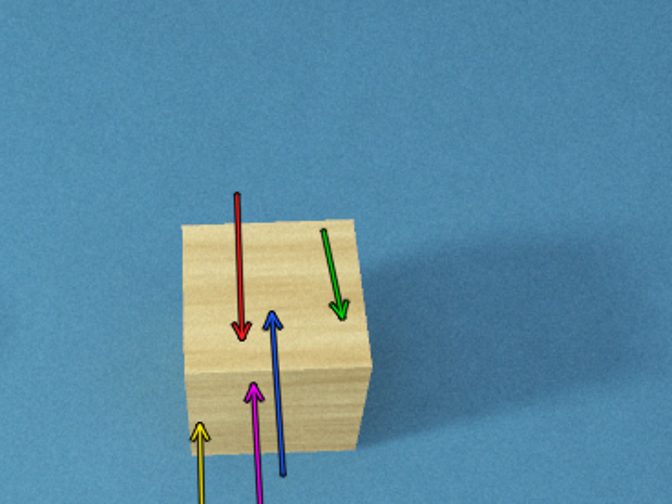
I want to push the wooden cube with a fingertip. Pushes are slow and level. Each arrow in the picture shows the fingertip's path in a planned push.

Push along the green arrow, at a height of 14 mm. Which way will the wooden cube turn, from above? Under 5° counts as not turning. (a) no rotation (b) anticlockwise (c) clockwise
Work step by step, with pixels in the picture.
The push goes from (323, 230) to (342, 317).
In the picture, it goes mostly down.
The center of mass is at (270, 340). Projected to the push's height, it's at (269, 360).
The push's line passes right of the center of mass.
Pushing down, right of the center of mass, turns it clockwise.
Answer: c
